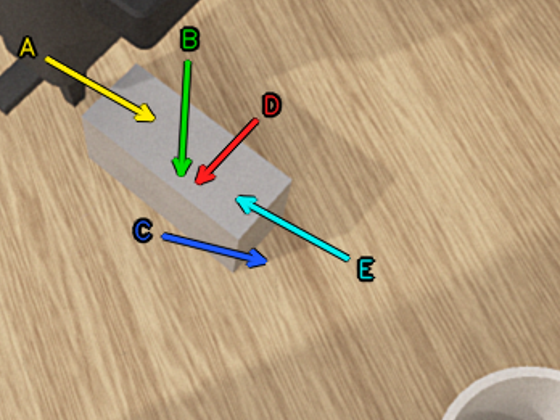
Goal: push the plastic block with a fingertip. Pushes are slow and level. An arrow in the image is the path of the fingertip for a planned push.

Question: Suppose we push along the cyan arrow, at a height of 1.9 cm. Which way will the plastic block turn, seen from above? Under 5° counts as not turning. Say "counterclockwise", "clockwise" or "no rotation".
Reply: no rotation
